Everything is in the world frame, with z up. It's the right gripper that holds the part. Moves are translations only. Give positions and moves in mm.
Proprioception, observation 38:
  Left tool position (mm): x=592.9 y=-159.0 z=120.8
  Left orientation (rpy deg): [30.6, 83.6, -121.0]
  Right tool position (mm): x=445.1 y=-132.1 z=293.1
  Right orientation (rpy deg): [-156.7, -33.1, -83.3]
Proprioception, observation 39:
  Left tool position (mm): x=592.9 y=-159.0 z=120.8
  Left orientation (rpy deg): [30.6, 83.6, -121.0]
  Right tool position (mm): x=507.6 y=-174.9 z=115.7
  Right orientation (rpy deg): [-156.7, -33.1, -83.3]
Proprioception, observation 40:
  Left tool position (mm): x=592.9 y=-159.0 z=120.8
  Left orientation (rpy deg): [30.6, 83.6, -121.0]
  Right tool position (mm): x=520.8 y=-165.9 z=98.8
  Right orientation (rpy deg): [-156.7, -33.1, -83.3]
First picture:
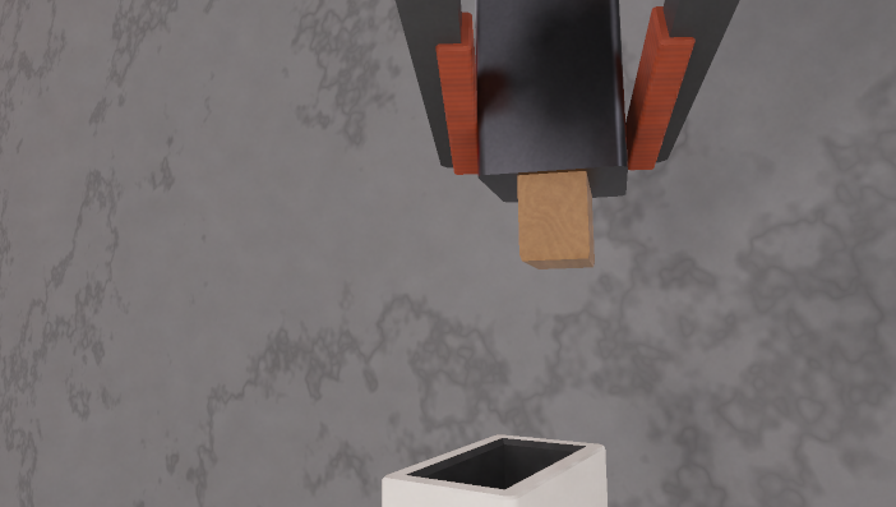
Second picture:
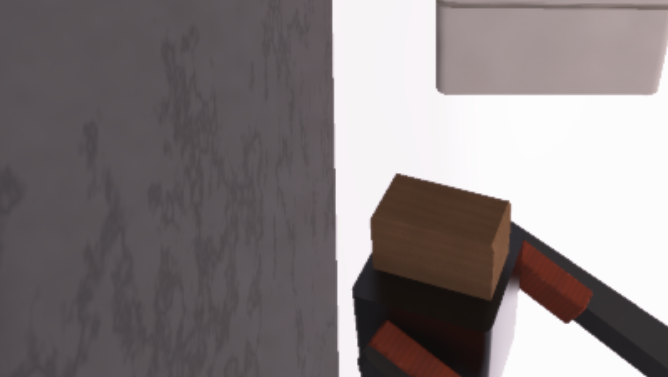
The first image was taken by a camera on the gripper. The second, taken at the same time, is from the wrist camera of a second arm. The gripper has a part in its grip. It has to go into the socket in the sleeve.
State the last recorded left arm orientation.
[30.6, 83.6, -121.0]
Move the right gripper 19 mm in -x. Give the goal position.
x=501.8 y=-165.9 z=98.8
